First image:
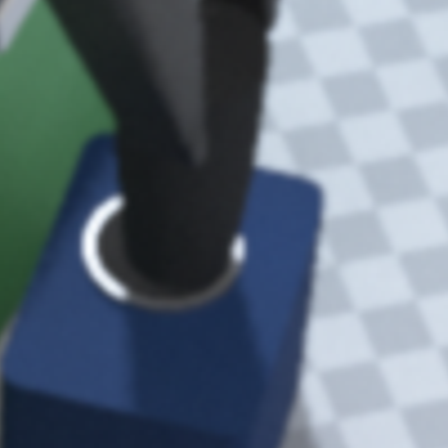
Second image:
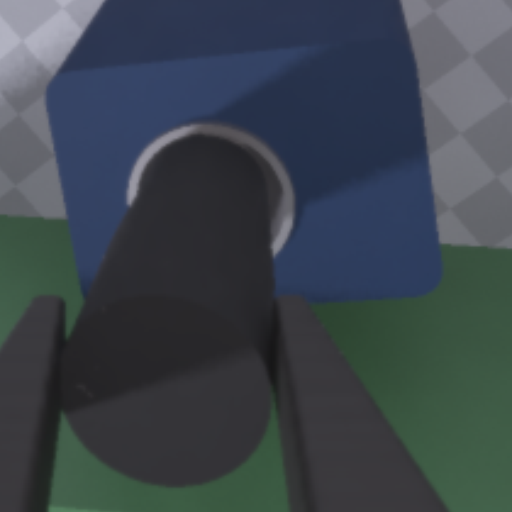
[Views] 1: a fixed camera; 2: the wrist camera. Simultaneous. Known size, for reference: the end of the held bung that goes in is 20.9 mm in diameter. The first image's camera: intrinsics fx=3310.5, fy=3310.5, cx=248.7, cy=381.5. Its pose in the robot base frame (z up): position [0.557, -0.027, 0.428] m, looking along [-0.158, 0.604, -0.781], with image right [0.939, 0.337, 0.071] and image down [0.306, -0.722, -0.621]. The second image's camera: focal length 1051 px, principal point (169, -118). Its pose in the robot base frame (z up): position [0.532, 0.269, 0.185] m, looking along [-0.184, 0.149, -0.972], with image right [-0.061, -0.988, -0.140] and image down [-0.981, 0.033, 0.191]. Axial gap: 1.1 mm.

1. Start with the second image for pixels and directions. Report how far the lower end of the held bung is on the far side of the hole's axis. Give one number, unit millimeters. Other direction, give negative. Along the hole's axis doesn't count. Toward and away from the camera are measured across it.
-2.3
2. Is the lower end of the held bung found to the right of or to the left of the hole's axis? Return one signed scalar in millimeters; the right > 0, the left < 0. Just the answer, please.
-0.7
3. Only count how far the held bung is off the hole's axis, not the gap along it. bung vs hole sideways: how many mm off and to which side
0.7 mm, left
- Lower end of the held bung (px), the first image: (179, 246)
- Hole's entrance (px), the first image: (163, 247)
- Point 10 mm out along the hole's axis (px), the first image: (167, 203)
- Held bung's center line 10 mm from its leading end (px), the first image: (182, 202)
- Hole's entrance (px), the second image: (210, 202)
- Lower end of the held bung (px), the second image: (207, 191)
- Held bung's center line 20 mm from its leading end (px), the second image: (190, 269)
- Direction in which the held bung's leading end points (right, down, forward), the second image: [0.14, -0.20, 0.97]
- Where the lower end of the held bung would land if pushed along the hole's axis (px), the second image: (208, 187)
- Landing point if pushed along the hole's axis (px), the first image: (178, 251)
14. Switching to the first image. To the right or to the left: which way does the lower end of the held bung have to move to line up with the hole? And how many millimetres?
2.3 mm left
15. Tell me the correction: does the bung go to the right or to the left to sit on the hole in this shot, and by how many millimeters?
To the left, 2.3 millimeters
